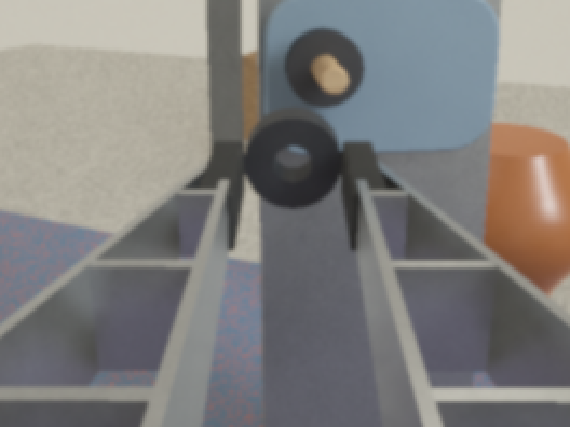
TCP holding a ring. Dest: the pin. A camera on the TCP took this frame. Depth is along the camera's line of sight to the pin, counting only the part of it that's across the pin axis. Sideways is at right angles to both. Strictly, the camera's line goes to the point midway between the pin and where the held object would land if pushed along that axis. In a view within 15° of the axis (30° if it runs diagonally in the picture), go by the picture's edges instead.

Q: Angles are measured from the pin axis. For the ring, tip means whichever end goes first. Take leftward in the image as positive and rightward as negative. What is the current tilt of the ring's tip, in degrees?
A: -7°
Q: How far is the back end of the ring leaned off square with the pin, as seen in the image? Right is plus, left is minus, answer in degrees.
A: -7°
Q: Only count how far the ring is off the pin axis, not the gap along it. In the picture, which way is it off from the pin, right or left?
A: left
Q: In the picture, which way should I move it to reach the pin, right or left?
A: right
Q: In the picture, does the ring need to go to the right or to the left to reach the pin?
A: It needs to go to the right.
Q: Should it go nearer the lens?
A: Yes
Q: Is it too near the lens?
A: No
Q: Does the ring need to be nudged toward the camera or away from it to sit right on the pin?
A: Toward it
